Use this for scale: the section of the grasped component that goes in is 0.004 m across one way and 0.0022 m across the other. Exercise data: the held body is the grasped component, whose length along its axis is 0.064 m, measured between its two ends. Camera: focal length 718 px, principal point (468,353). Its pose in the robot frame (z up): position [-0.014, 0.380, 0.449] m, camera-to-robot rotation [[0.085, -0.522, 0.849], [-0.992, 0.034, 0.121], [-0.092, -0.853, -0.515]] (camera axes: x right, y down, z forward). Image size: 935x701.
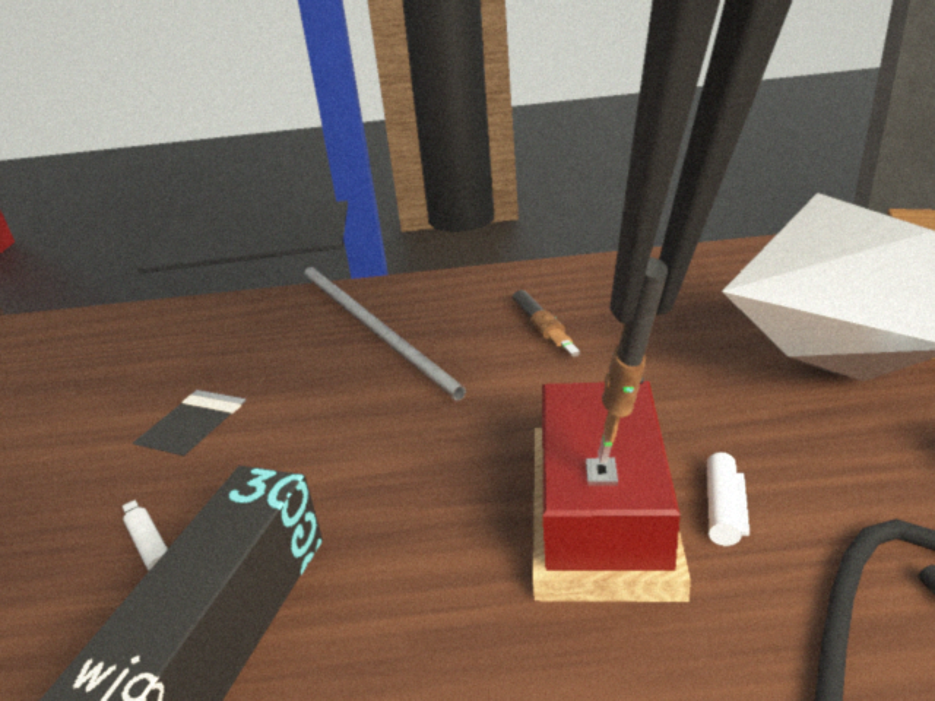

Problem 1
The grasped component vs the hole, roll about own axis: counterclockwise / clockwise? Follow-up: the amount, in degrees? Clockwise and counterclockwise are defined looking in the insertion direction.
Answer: Can't tell exactly from this view: somewhere between 14° clockwise and 23° counterclockwise. A closer look or another angle would help.
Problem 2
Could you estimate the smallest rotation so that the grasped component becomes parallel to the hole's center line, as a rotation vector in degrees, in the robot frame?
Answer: [-9, 9, 0]
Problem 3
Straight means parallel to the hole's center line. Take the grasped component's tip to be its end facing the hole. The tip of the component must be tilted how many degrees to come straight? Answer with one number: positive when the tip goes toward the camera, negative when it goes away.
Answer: +8°
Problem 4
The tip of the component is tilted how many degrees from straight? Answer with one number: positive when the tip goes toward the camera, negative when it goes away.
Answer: -8°
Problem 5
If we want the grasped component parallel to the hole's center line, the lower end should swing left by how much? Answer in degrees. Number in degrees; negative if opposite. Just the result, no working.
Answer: -10
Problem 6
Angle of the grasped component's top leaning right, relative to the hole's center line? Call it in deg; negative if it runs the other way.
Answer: +10
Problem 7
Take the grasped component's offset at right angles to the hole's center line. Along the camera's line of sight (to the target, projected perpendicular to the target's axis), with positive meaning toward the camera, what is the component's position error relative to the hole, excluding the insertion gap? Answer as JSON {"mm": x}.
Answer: {"mm": 3}
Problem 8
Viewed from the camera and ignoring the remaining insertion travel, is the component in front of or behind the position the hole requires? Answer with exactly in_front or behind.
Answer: in_front
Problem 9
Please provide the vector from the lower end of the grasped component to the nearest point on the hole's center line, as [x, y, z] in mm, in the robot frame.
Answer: [2.9, 0.0, 0.0]
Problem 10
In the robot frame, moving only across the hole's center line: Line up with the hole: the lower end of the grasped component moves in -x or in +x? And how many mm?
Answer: 3 mm +x
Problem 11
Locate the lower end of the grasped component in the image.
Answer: (602,457)
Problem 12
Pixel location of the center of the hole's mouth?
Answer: (601,469)
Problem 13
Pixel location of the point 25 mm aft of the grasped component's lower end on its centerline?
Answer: (619,393)
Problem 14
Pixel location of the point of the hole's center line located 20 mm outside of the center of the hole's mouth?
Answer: (602,413)
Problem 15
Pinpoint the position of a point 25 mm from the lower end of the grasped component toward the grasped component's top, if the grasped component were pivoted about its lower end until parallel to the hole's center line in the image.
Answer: (602,383)
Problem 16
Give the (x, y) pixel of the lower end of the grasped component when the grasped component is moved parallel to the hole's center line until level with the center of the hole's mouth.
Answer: (602,476)
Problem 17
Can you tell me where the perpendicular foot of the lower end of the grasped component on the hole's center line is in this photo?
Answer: (601,451)
